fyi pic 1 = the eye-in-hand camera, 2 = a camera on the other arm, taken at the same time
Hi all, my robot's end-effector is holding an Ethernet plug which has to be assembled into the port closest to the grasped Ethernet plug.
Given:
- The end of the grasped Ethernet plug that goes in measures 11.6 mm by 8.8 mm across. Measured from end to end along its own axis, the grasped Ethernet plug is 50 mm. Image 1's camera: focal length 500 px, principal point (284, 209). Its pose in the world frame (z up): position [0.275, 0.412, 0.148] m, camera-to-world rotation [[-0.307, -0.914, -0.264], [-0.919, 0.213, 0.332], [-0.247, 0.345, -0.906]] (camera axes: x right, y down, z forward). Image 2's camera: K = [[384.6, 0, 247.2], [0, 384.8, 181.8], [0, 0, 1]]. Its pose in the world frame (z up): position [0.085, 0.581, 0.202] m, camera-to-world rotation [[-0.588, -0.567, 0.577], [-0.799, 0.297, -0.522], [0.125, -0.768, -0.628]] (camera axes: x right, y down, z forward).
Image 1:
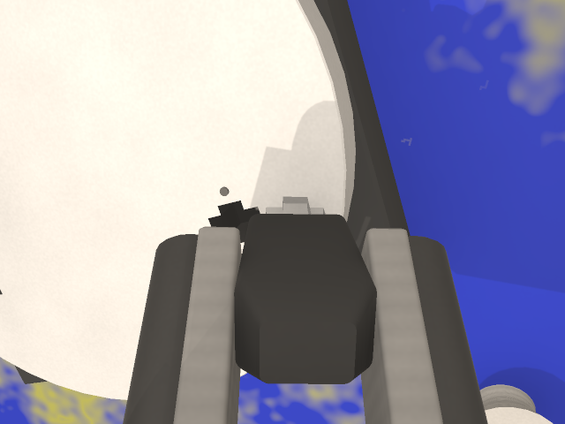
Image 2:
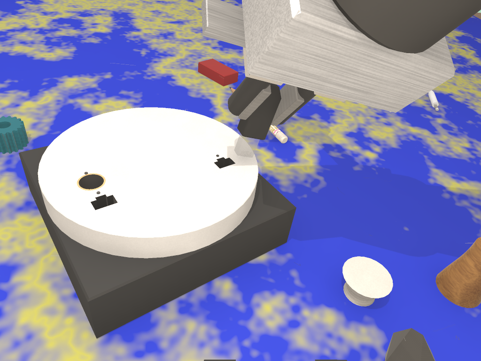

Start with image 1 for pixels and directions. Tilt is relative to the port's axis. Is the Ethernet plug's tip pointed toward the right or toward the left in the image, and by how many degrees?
Toward the left, 14.7°
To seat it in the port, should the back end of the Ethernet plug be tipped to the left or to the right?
left
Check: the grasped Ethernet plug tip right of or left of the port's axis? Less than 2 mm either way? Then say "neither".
Right
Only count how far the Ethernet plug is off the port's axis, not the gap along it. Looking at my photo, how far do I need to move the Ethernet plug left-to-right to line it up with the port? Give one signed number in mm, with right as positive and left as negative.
-14 mm
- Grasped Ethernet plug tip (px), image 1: (294, 222)
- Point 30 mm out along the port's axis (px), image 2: (229, 123)
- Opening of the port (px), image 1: (237, 227)
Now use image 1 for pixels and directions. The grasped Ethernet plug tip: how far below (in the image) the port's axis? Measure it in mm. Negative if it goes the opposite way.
-4
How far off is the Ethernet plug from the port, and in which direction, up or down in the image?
4 mm up
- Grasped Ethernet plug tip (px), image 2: (243, 154)
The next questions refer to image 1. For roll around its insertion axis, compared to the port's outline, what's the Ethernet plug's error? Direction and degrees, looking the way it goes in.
Clockwise 18.5°
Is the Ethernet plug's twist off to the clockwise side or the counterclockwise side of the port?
clockwise
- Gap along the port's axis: 3 mm
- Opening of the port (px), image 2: (224, 163)
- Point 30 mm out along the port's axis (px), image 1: (178, 295)
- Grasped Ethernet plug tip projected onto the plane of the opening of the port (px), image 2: (242, 157)
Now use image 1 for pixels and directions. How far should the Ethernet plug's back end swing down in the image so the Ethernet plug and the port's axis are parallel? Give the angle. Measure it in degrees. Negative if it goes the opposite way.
5.6
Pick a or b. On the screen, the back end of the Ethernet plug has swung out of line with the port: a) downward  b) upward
b
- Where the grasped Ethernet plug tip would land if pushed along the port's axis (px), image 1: (297, 217)
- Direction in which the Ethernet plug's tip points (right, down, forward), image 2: [-0.33, 0.83, 0.45]
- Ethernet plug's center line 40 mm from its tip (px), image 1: (303, 311)
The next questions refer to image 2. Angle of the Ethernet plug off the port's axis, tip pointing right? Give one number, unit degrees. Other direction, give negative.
-11.8
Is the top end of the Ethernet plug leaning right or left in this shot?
Right.
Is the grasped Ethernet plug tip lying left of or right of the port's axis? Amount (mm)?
Right, 11 mm
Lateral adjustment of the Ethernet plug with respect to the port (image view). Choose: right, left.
Left
